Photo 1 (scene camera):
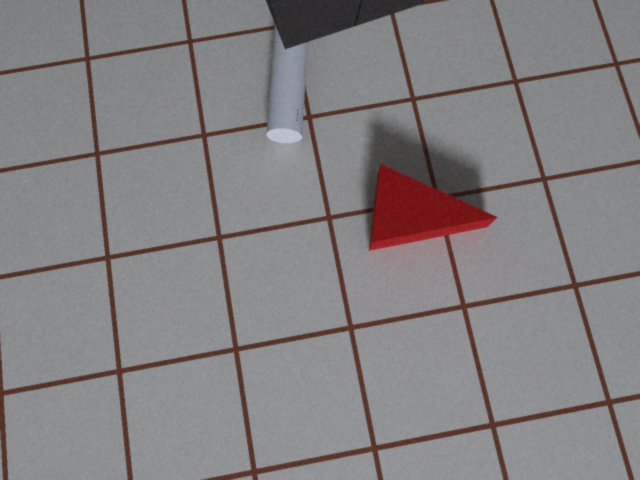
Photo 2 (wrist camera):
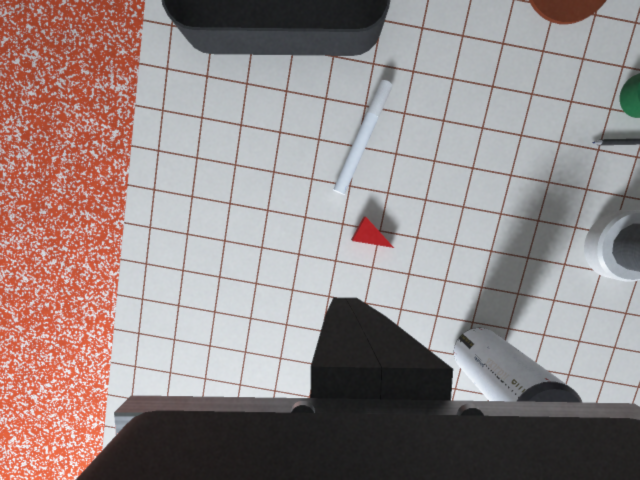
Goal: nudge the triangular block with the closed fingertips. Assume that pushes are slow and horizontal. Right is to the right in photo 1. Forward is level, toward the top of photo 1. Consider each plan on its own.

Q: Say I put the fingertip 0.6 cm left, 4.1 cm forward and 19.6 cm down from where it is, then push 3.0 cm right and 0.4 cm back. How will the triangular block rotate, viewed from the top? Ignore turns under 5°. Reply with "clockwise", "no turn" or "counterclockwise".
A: no turn

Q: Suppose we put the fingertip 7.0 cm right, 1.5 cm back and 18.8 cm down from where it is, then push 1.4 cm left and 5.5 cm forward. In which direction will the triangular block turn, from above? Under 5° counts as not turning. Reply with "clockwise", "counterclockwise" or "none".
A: counterclockwise

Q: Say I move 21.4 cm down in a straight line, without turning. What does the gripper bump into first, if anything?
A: The table

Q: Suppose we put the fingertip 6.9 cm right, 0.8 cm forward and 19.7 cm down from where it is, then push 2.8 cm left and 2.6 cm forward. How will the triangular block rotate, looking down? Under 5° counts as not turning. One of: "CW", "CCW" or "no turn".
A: CCW

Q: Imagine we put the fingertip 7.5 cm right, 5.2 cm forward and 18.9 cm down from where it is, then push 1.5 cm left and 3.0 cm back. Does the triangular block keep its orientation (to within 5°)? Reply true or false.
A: false

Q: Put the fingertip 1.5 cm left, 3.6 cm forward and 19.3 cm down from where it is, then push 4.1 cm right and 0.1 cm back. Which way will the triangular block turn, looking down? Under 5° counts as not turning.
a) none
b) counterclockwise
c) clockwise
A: a
